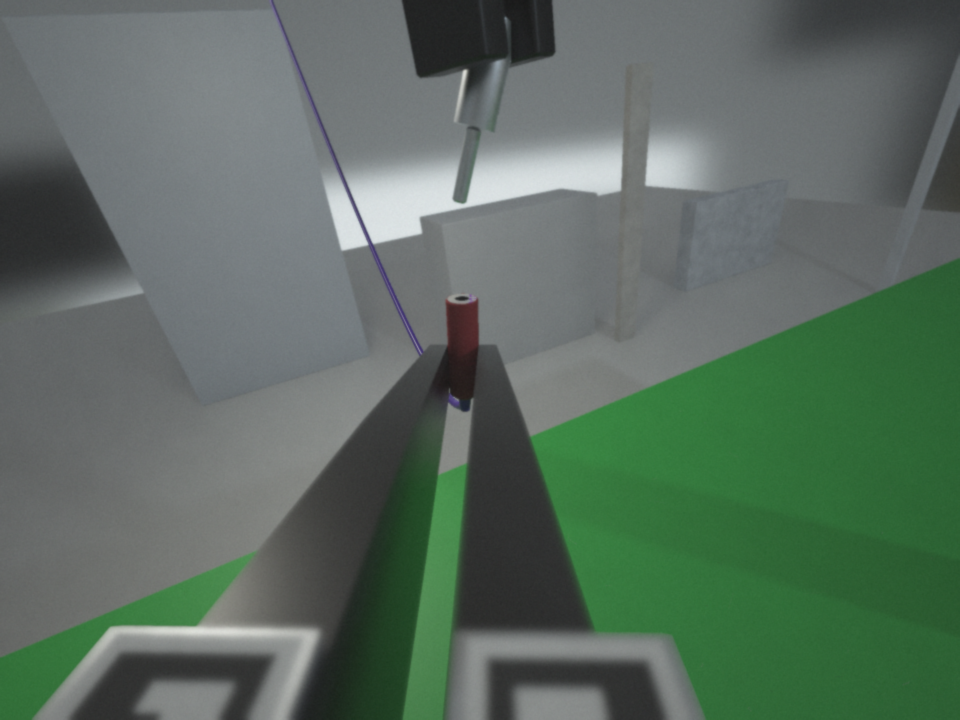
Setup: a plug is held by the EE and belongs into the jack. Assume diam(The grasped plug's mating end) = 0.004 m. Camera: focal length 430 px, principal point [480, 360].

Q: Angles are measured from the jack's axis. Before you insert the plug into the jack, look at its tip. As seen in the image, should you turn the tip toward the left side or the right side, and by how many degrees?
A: The right side, 14.0 degrees
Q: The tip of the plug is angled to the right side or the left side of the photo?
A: It is angled to the left side.
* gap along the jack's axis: 27.3 mm
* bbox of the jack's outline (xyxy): [454, 296, 469, 301]
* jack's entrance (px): [461, 298]
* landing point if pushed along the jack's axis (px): [461, 300]
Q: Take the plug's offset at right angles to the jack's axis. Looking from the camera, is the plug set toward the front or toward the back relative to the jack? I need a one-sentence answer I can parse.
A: It is set toward the front.
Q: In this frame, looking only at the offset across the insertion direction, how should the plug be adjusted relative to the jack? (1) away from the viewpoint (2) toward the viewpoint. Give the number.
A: 1
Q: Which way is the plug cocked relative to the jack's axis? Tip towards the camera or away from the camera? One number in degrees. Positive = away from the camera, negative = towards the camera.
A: -2.1
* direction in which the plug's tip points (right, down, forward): [-0.23, 0.88, 0.41]
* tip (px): [458, 202]
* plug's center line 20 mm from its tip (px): [476, 118]
